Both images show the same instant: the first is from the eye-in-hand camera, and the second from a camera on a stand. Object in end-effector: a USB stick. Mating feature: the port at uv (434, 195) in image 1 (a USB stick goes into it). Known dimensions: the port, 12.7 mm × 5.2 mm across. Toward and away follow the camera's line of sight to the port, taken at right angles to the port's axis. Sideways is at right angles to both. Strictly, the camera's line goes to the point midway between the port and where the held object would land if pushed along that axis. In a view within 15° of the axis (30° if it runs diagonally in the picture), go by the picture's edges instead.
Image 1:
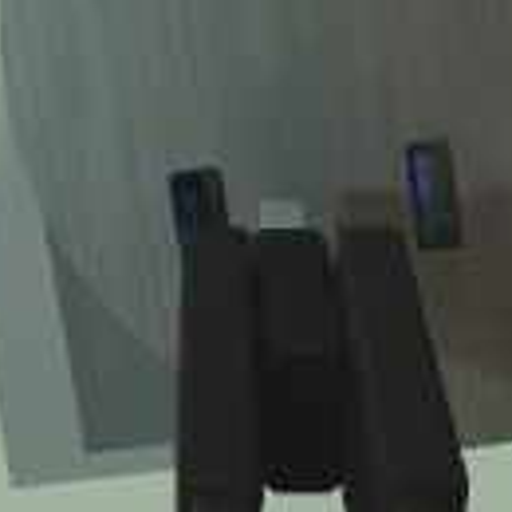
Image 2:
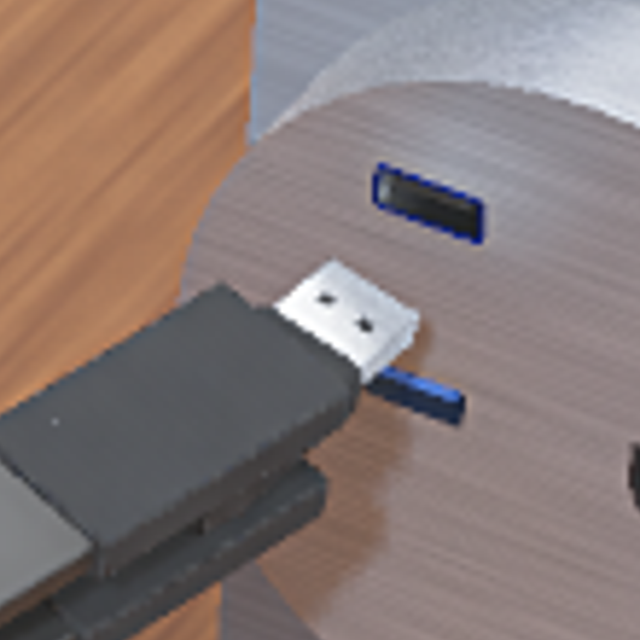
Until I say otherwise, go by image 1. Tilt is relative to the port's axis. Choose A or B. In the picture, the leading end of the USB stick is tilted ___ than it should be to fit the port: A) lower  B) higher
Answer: B
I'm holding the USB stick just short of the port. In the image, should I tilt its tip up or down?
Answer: Down
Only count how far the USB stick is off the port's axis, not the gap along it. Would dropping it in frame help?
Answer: No
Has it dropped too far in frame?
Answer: Yes
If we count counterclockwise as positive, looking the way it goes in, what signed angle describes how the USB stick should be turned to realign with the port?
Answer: 9.3°
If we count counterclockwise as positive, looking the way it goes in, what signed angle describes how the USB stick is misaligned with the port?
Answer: -9.3°
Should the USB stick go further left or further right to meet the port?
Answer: right
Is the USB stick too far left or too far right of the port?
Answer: left
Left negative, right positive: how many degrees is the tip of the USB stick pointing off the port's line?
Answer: -4.2°
